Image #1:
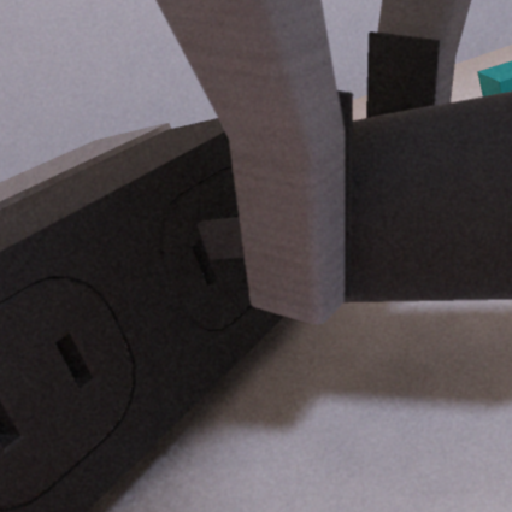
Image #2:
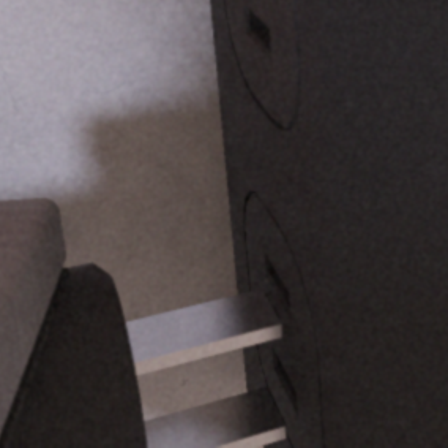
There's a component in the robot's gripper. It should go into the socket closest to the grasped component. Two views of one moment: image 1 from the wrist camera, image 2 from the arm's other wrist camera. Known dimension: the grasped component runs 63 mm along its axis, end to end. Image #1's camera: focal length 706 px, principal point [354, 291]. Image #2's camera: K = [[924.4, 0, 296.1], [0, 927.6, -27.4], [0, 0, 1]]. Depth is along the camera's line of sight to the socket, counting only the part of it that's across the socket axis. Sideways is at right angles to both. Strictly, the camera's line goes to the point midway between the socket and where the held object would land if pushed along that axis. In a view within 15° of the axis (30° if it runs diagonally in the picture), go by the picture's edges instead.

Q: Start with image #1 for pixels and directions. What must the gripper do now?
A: Shift the component 0.0038 m down in the image and 0.0013 m away from the camera. Then slide it straight in.
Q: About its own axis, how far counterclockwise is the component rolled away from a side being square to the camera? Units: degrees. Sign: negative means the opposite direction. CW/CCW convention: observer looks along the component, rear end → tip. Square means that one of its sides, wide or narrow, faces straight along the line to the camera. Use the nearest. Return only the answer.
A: 20
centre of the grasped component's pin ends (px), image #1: [228, 224]
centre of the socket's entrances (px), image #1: [227, 246]
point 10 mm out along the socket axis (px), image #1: [273, 242]
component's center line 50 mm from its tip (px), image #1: [507, 196]
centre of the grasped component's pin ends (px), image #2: [276, 362]
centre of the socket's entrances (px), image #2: [281, 333]
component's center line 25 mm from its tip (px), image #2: [35, 428]
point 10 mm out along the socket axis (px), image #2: [193, 359]
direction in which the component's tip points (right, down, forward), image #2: [0.94, -0.12, 0.32]
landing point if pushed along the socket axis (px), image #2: [293, 356]
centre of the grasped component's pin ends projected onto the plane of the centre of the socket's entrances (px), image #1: [219, 225]
